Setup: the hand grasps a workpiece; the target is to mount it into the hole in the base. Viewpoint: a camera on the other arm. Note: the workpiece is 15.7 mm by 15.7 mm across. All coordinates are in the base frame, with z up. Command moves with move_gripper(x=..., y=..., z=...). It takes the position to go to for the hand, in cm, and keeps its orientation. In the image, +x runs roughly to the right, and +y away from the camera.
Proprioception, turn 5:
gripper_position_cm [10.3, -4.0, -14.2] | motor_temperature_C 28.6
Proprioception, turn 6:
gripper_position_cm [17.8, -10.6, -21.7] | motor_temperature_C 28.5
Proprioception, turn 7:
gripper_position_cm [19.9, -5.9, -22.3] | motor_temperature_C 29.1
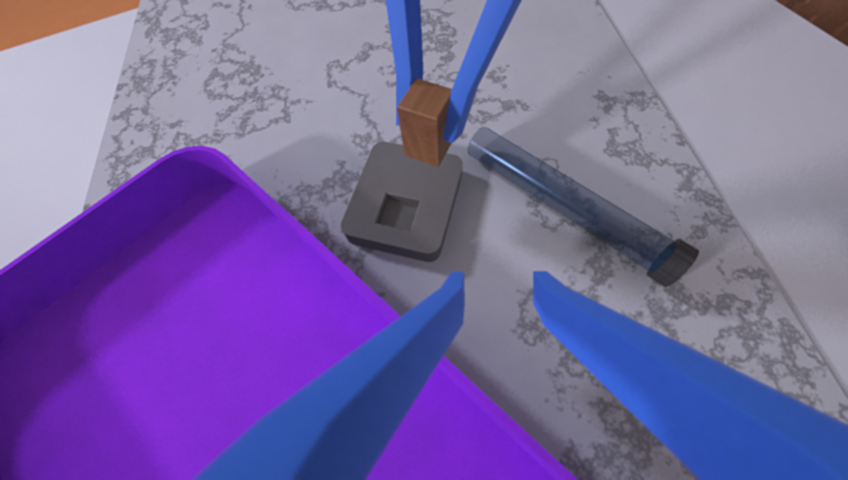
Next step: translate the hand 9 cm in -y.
move_gripper(x=19.9, y=-14.9, z=-22.3)

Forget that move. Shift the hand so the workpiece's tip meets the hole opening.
move_gripper(x=18.3, y=-7.6, z=-24.6)

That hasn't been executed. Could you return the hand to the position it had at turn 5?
move_gripper(x=10.3, y=-4.0, z=-14.2)
